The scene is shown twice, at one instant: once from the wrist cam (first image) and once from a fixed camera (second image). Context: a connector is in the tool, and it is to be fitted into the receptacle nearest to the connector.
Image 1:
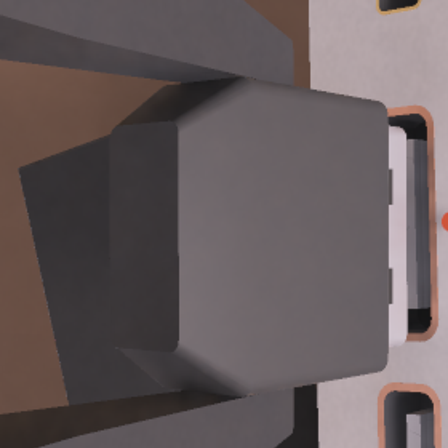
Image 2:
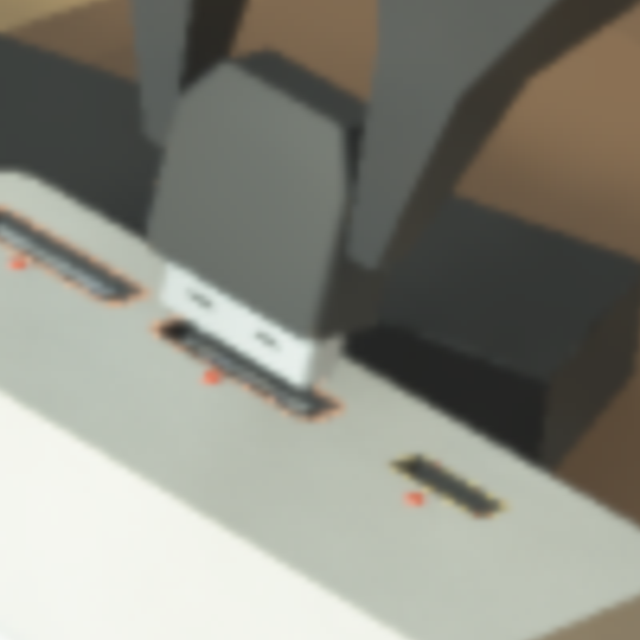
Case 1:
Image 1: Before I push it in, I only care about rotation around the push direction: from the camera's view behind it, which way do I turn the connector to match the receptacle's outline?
Counterclockwise
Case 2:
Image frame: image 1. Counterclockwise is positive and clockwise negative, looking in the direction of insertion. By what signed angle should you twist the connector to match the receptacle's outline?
+2°
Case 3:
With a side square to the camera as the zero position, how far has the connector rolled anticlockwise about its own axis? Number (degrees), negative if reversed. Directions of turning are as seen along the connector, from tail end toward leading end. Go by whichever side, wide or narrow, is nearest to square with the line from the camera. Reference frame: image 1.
0
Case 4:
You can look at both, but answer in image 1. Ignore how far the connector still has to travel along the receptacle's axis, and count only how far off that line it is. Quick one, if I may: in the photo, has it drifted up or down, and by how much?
Down, 1.3 mm
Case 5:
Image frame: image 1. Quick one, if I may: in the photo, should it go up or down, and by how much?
Up, 1.3 mm
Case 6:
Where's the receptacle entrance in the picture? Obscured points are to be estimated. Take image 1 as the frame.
(404, 223)
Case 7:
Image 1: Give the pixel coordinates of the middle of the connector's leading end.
(385, 236)
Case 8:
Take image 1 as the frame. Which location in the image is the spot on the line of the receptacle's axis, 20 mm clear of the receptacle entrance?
(268, 221)
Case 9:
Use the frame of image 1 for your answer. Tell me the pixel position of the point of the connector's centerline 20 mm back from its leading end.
(242, 236)
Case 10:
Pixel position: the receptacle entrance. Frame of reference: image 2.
(246, 367)
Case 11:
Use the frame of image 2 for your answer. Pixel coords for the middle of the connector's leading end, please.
(245, 339)
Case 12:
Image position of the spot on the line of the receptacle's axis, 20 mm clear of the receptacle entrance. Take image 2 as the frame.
(286, 205)
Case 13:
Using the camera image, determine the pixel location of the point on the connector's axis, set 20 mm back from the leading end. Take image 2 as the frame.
(285, 176)
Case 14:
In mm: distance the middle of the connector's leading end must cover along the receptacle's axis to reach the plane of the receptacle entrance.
2.8 mm
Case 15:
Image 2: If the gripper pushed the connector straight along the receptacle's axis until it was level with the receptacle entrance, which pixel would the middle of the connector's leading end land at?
(240, 361)
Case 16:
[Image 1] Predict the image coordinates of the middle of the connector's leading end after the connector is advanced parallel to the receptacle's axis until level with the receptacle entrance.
(401, 236)
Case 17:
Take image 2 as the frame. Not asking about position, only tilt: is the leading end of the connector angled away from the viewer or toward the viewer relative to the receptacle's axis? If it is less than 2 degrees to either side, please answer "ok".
ok
